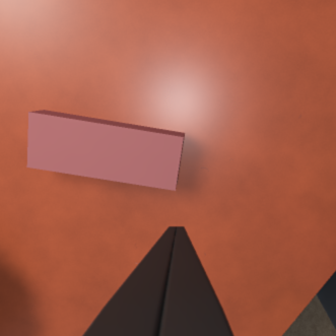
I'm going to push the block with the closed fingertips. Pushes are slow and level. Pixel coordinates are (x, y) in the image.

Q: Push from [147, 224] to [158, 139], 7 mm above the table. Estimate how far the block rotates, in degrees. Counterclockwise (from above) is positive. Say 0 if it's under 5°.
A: 30
